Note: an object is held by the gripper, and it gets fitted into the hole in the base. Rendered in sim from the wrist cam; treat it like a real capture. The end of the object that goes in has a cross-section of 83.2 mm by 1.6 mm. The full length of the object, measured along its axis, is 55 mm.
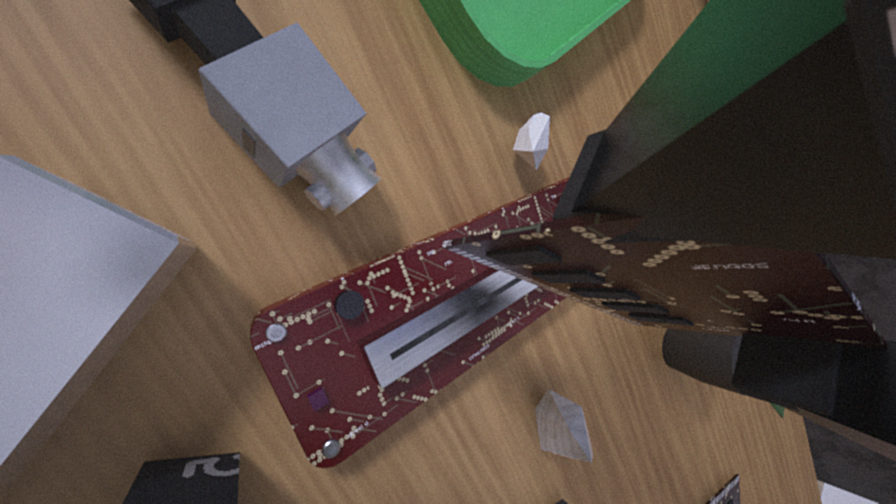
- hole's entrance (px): [503, 288]
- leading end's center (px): [559, 292]
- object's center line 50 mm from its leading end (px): [812, 301]
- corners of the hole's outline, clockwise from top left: [395, 350], [576, 241], [577, 246], [397, 357]
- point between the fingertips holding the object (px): [681, 293]
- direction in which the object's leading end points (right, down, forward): [-0.56, 0.08, 0.83]
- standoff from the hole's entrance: 17.1 mm
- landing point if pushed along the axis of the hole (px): [517, 288]
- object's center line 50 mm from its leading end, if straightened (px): [811, 315]
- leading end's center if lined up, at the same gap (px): [544, 292]

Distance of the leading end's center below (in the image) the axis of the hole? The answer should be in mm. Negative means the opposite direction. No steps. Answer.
-0.5

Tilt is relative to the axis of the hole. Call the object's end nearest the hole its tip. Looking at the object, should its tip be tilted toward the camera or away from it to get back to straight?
away

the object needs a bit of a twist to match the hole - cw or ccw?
ccw

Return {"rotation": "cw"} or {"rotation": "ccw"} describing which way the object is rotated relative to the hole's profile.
{"rotation": "cw"}

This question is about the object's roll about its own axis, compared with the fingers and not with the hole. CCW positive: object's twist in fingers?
+12°

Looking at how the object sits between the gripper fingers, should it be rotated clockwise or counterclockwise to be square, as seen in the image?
Clockwise

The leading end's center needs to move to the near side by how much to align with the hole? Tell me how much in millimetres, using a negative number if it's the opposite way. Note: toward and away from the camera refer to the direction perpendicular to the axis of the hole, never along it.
6.1

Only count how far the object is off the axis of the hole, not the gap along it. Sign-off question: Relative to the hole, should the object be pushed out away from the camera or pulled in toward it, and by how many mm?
In toward the camera, 6.1 mm
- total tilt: 3 degrees
